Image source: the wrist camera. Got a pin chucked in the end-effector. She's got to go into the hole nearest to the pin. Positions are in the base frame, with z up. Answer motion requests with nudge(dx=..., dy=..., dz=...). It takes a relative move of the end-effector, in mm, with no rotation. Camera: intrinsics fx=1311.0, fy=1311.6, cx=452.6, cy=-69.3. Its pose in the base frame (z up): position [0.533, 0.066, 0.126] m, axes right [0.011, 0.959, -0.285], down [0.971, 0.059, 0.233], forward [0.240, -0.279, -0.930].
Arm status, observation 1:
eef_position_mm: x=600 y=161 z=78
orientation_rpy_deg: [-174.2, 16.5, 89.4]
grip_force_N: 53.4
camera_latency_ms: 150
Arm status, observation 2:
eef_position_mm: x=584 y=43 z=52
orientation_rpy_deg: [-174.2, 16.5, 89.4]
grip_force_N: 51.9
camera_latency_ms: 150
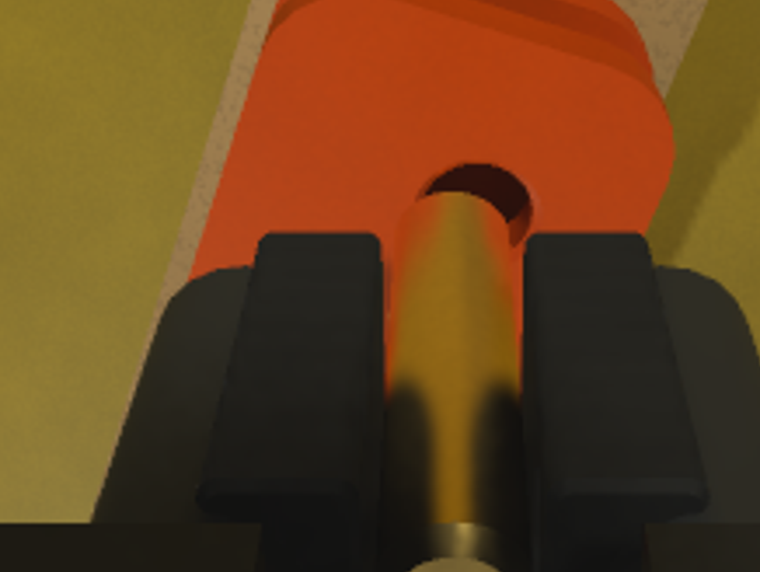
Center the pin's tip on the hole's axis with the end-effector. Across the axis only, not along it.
nudge(dx=5, dy=2, dz=-1)

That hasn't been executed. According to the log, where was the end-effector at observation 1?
x=600 y=161 z=78

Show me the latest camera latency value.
150 ms
